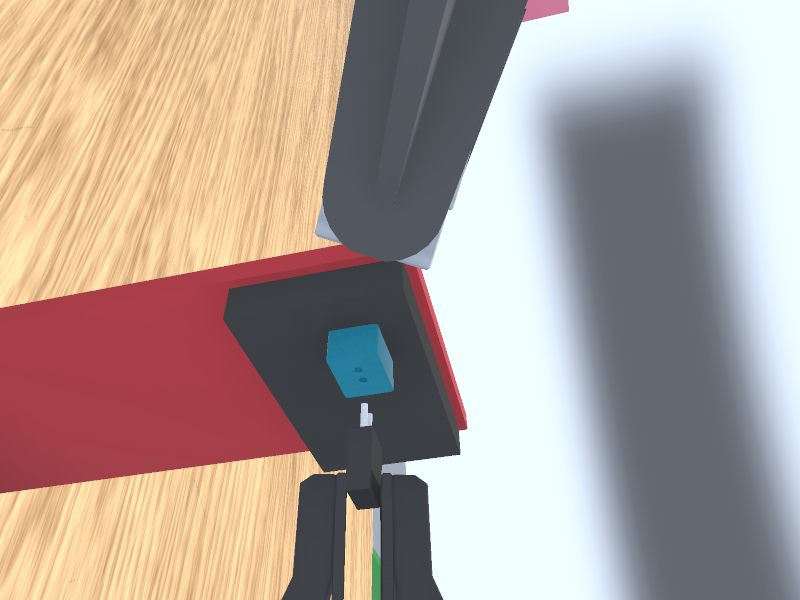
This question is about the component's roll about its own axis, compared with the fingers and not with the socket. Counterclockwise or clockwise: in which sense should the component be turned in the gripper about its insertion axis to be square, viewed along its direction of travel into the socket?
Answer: Clockwise
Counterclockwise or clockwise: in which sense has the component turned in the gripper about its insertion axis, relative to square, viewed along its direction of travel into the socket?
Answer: Counterclockwise
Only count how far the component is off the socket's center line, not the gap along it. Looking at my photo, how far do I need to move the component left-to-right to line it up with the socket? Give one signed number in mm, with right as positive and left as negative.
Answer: -1.4 mm
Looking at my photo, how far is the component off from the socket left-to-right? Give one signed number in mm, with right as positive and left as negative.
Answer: +1.4 mm
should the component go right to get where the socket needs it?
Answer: no
